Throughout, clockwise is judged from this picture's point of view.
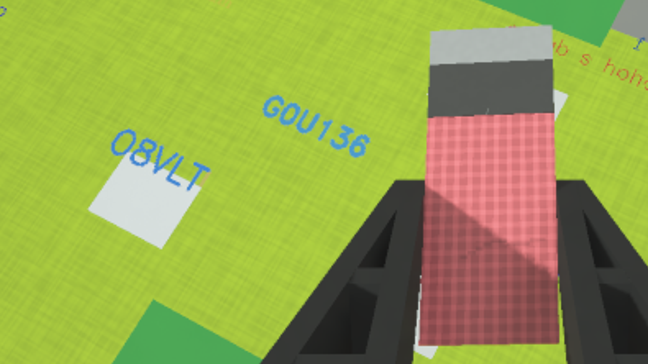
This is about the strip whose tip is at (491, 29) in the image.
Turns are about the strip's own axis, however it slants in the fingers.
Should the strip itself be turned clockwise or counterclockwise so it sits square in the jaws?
clockwise
